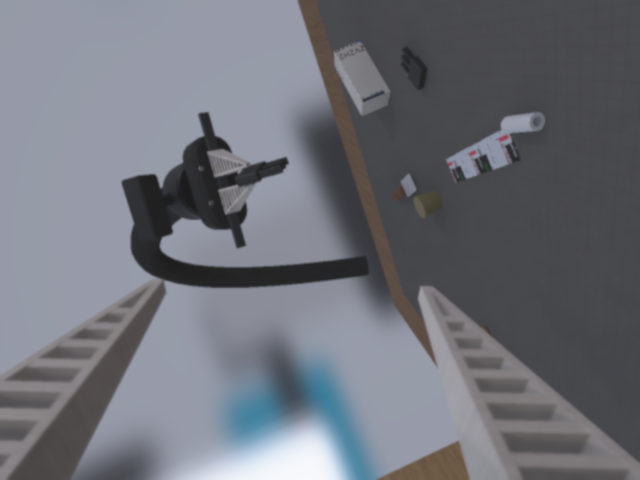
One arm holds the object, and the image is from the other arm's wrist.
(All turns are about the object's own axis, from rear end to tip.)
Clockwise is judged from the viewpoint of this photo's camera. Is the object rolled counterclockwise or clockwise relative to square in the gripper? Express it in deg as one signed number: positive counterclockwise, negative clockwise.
18.9
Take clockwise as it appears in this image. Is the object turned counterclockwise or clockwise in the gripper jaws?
Counterclockwise
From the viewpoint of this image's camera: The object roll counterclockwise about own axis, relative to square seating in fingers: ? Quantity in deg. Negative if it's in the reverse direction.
18.9
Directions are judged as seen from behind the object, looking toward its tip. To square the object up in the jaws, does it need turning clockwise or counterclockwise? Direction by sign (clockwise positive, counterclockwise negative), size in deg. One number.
-18.9
